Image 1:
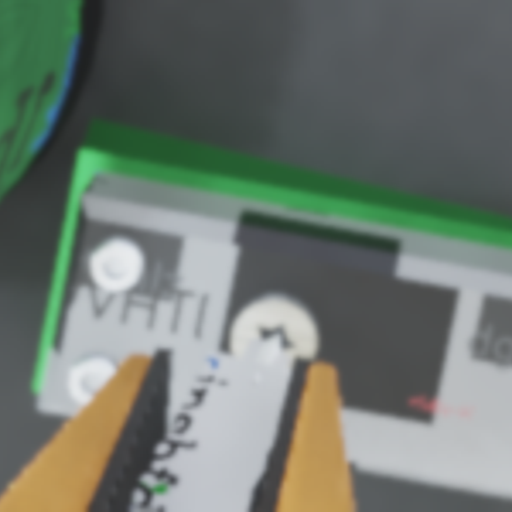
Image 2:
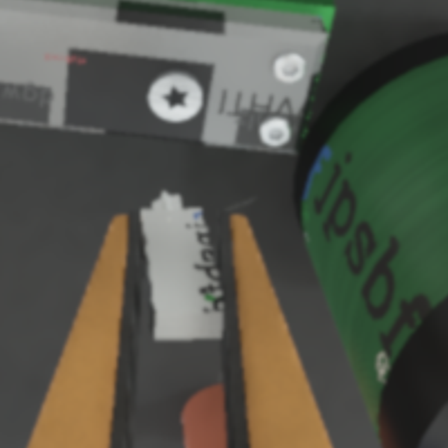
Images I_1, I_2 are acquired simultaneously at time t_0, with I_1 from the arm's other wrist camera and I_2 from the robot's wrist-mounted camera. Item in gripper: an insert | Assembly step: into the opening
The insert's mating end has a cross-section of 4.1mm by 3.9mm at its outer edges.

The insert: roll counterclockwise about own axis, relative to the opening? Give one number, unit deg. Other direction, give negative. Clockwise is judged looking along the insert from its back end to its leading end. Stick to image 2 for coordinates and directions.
3
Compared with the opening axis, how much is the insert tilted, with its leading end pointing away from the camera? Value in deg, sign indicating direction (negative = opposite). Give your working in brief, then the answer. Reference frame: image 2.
Leading end at (166, 202)
20 mm back along its center line: (183, 294)
If it were straight, that would be at (164, 305)
The difference has a component of 9.8 px closer to the camera
At about 6.06 px/mm, that's 9.8 / 6.06 = 1.6 mm
Its back end leans asin(1.6 / 20) = 5° that way, so its leading end points farther from the camera
Answer: 5
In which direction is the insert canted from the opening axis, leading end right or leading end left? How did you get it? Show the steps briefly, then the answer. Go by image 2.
Leading end at (166, 202)
20 mm back along its center line: (183, 294)
If it were straight, that would be at (164, 305)
The difference has a component of 19.1 px right
At about 8.14 px/mm, that's 19.1 / 8.14 = 2.3 mm
Its back end leans asin(2.3 / 20) = 7° that way, so its leading end points left
Answer: Left
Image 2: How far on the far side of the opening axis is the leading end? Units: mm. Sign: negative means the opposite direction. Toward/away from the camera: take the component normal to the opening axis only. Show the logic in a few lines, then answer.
Image 2: leading end at (166, 202), opening at (175, 98)
Image 1: leading end at (268, 353), opening at (273, 342)
Let g be the gap along the axis, d the offset away from image 2's camera, and s the offset to the right in image 2
s ≈ -1.1 mm
In image 2 it looks 15.1 mm out along the axis: 0.52 g + 0.86 d + 0.01 s = 15.1
In image 1 it looks 1.0 mm out along the axis: 0.45 g - 0.88 d + 0.16 s = 1.0
Solving: g = 16.9 mm, d = 7.3 mm
Answer: 7.3
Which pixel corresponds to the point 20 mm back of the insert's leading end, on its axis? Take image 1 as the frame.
(201, 494)
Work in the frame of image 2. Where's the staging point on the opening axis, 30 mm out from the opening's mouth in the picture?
(174, 220)
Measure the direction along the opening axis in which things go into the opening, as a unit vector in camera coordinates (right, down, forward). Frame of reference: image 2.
[0.00, -0.45, 0.90]
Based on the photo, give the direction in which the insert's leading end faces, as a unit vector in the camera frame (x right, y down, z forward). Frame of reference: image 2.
[-0.12, -0.37, 0.92]
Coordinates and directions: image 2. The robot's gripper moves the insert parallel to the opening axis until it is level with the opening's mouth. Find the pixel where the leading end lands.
(168, 136)
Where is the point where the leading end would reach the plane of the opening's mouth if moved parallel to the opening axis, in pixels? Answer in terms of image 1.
(290, 271)
